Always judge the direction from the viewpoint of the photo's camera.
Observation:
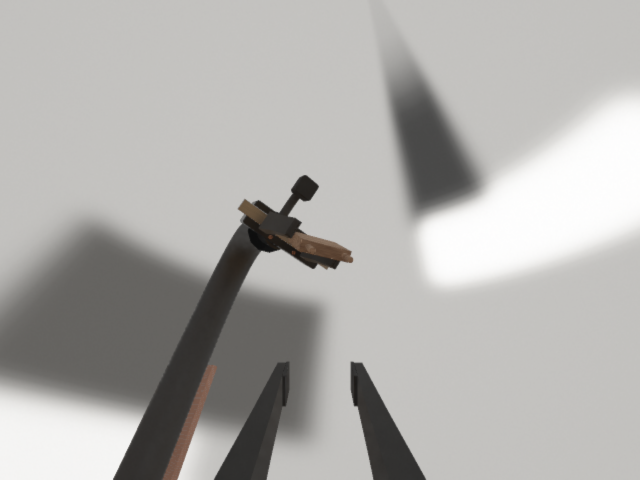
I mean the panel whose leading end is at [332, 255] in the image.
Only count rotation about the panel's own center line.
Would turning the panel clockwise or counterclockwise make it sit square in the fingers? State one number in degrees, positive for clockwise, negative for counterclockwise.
20
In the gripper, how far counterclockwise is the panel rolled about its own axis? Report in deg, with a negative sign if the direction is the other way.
20
